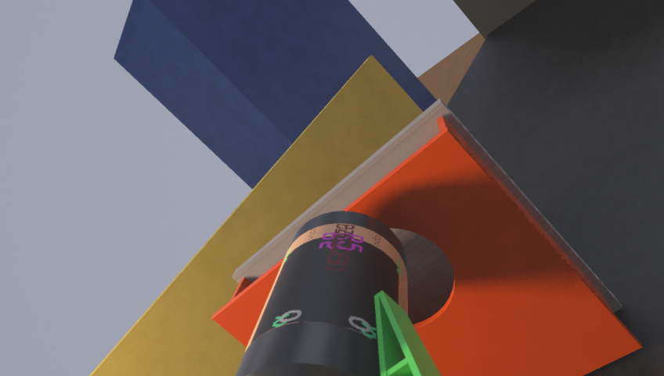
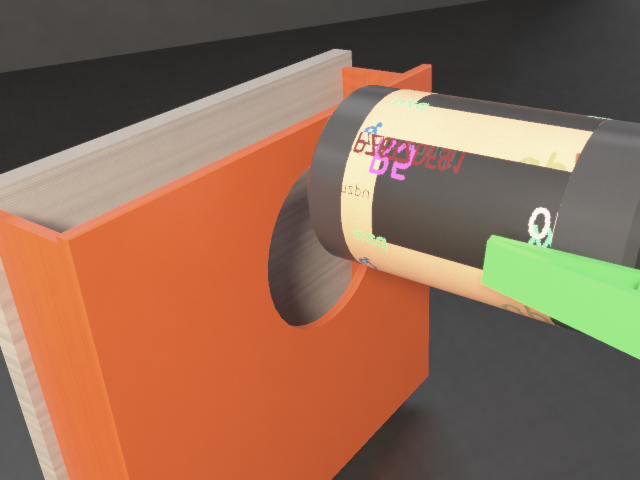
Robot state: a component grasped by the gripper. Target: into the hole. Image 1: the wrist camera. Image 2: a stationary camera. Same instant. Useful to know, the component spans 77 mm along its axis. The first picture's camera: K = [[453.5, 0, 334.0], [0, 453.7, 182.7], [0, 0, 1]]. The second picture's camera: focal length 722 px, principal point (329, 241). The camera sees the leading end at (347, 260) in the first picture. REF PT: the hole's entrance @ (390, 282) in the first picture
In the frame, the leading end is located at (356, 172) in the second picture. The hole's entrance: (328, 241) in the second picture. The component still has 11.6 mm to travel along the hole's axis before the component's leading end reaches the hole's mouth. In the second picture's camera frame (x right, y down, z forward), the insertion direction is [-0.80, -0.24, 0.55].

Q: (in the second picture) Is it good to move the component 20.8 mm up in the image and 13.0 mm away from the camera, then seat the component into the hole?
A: No. That move goes the wrong way. Shift the component 20.8 mm down in the image and 13.0 mm away from the camera. Then push it straight in.
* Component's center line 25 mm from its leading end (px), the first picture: (339, 301)
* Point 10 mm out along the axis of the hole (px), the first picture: (390, 297)
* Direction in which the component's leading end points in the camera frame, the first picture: [0.14, -0.41, 0.90]
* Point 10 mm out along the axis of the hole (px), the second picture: (356, 250)
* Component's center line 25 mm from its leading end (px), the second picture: (439, 191)
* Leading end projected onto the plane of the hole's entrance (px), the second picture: (321, 164)
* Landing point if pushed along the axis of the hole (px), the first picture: (350, 245)
